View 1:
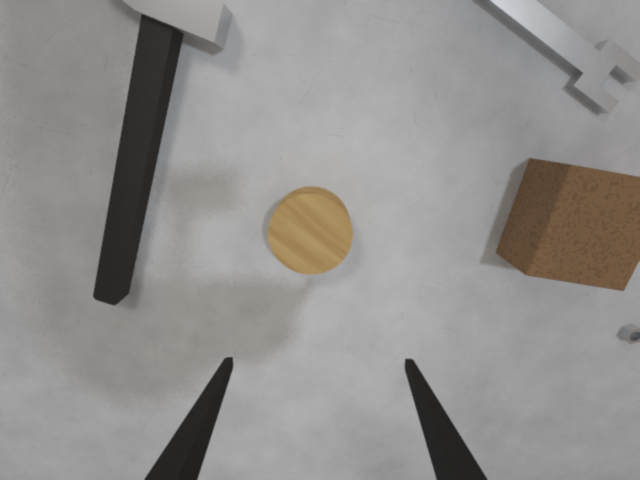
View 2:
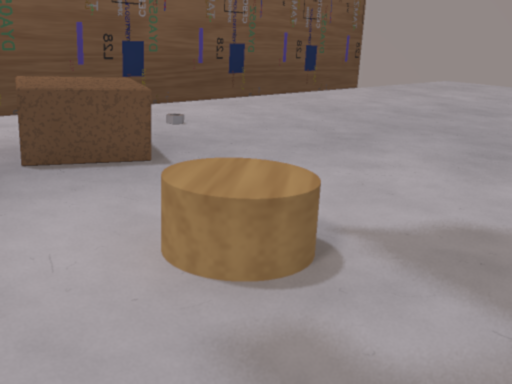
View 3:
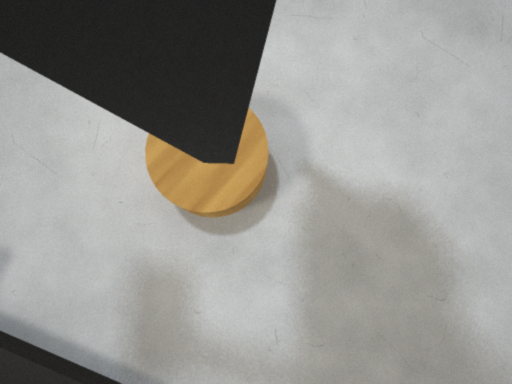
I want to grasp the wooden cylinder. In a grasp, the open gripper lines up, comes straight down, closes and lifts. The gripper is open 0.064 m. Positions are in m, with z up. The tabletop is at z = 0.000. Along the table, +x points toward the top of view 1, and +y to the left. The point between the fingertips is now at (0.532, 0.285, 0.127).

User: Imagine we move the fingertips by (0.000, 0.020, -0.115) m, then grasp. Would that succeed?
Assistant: No.

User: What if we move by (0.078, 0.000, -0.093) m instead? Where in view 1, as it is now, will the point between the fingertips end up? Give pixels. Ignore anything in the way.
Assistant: (320, 136)

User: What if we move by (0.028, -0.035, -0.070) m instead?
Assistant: (385, 233)

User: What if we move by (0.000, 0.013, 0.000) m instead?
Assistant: (285, 361)

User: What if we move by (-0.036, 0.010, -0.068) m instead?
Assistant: (303, 336)
